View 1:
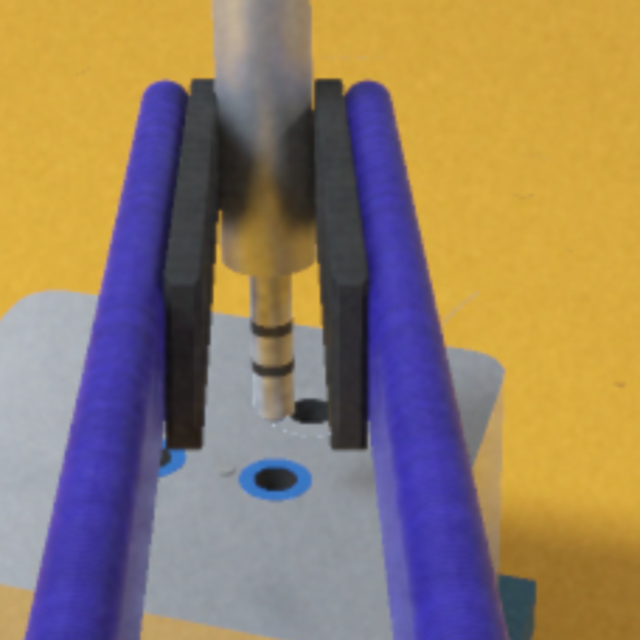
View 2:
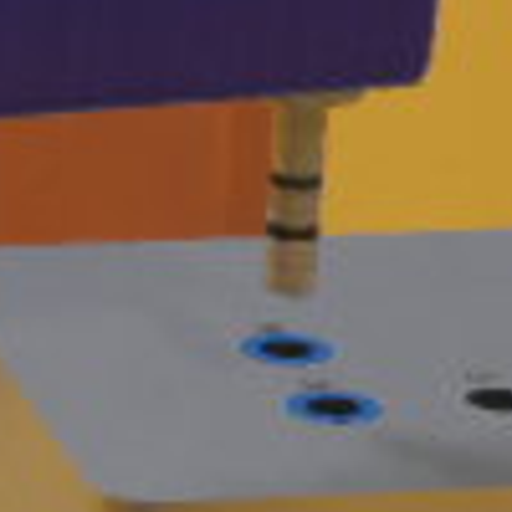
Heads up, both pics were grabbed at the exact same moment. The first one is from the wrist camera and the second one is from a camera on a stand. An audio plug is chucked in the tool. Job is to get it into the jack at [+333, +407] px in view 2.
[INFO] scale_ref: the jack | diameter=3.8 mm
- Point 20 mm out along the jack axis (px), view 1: [275, 265]
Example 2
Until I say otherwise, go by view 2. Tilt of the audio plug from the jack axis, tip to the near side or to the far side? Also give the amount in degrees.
2° to the near side
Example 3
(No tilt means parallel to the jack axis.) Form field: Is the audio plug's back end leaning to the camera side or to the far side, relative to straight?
The back end leans 2° to the far side.
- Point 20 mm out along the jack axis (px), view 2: [351, 124]
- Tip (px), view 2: [288, 294]
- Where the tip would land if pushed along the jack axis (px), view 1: [274, 507]
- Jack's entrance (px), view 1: [275, 479]
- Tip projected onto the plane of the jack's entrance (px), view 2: [280, 415]
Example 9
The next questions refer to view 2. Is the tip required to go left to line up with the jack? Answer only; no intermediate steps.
No
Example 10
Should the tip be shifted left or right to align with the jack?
Right
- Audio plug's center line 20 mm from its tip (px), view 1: [267, 187]
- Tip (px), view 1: [274, 414]
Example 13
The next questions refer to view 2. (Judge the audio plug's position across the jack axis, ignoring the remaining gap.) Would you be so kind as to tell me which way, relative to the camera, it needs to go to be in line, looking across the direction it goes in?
Away from the camera
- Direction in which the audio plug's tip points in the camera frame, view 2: [-0.03, 0.96, 0.29]
